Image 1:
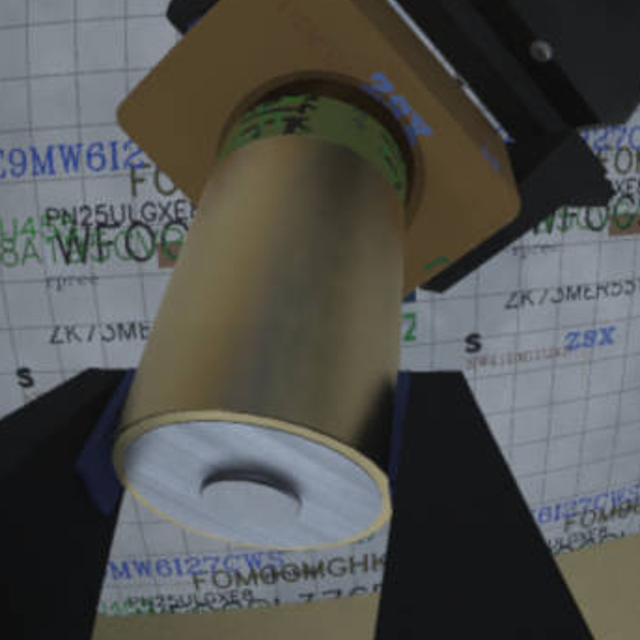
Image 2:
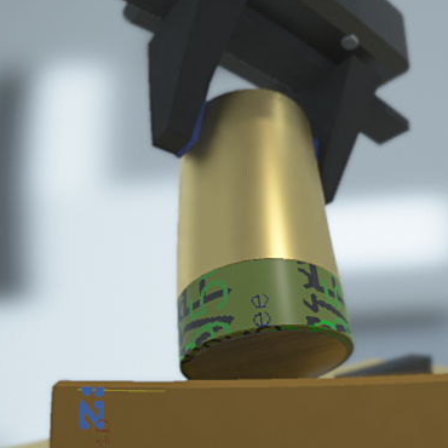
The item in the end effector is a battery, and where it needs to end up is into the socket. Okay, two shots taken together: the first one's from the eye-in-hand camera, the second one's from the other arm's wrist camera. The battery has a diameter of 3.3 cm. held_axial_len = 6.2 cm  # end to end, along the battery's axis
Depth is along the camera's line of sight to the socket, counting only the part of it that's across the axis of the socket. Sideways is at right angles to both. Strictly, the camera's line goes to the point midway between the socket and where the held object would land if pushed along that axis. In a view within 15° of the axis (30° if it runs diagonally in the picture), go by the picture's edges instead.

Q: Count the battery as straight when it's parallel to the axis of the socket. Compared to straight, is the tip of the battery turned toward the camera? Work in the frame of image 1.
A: Yes
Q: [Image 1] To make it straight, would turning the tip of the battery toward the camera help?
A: No
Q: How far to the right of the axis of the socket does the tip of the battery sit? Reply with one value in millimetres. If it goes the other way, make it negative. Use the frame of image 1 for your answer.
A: -0.9
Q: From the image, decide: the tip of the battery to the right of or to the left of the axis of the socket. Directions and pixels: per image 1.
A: Left
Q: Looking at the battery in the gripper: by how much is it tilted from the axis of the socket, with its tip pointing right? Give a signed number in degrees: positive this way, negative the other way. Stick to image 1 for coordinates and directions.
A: -7
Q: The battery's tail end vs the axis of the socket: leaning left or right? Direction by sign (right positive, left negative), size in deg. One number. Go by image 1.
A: 7
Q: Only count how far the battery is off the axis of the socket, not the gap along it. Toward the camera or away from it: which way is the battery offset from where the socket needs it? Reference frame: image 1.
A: Toward
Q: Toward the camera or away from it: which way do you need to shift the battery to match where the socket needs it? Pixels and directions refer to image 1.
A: Away
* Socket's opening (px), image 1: (318, 174)
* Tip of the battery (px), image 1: (311, 177)
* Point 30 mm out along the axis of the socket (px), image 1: (285, 251)
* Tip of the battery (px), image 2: (267, 365)
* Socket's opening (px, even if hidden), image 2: (261, 397)
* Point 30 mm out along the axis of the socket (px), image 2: (266, 247)
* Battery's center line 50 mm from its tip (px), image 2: (247, 168)
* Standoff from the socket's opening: 5.8 mm
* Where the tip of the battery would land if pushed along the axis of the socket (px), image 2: (267, 396)
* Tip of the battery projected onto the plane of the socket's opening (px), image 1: (317, 165)
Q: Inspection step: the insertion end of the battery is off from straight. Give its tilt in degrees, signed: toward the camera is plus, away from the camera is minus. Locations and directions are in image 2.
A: 11°
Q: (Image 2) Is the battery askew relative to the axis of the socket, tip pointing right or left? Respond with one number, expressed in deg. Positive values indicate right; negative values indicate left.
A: 8
